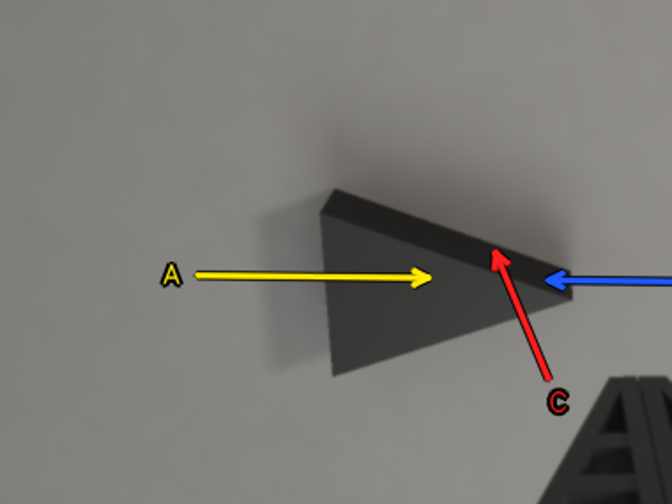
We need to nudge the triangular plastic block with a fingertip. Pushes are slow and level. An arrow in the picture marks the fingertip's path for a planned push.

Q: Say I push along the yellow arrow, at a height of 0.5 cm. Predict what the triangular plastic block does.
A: It slides along with almost no turn.
